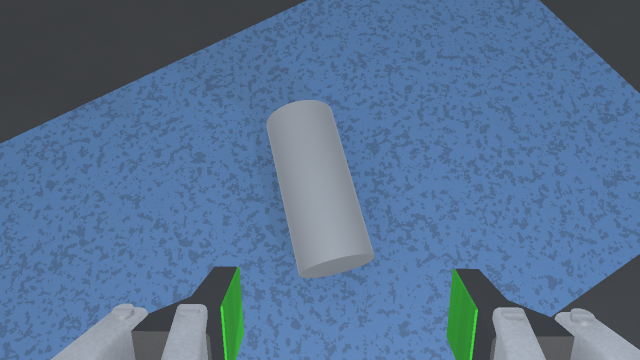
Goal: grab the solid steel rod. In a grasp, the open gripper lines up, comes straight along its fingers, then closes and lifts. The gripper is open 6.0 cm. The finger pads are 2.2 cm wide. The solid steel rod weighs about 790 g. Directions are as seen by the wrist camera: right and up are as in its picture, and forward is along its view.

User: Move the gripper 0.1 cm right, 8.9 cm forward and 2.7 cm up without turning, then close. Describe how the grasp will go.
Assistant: It slips out of the fingers as they lift.

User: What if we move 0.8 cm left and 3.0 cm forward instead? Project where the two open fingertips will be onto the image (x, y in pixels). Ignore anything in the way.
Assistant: [234, 277] and [400, 279]

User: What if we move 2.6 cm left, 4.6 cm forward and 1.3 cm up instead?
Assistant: [198, 234] and [349, 235]

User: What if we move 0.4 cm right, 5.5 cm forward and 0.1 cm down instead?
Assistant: [275, 266] and [418, 267]

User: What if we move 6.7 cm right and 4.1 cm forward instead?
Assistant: [434, 270] and [591, 272]

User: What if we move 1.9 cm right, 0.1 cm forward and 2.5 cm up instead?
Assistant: [306, 214] and [512, 215]

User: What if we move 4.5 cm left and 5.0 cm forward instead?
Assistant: [153, 266] and [299, 267]

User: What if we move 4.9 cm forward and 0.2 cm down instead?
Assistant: [264, 270] and [412, 271]

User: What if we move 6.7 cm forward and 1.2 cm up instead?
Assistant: [269, 231] and [403, 232]
